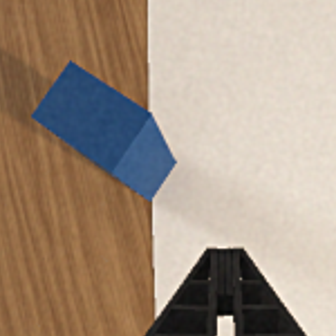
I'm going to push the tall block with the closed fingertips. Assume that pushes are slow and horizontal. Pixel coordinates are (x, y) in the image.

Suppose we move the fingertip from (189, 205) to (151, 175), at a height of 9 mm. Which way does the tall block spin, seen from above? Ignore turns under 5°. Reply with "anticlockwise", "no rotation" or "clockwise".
no rotation
